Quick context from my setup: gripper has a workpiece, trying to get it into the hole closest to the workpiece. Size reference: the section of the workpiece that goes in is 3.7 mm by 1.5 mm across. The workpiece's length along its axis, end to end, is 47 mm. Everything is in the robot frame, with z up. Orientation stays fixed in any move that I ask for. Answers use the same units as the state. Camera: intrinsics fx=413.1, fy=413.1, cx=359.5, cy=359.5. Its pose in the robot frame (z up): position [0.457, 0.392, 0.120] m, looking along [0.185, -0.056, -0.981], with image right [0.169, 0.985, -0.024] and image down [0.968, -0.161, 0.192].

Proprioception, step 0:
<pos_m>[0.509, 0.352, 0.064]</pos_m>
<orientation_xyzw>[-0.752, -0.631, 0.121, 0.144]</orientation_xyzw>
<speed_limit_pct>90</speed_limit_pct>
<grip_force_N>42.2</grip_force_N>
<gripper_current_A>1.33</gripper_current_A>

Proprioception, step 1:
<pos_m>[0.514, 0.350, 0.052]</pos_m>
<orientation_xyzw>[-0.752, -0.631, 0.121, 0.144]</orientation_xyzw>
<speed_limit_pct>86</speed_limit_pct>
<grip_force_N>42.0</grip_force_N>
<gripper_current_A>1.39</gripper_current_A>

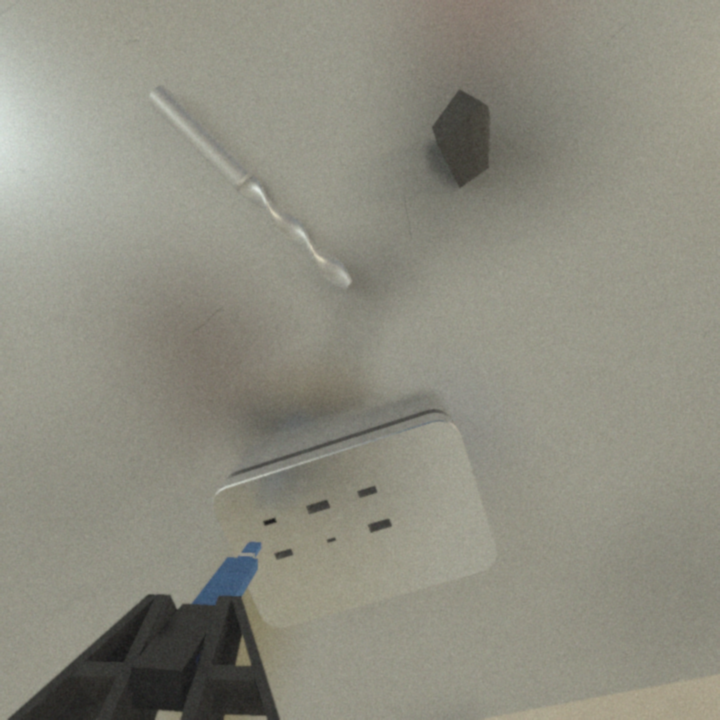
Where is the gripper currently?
[0.514, 0.350, 0.052]
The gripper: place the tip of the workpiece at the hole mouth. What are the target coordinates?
[0.514, 0.352, 0.043]
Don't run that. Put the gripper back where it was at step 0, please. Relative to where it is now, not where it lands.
[-0.005, 0.002, 0.012]
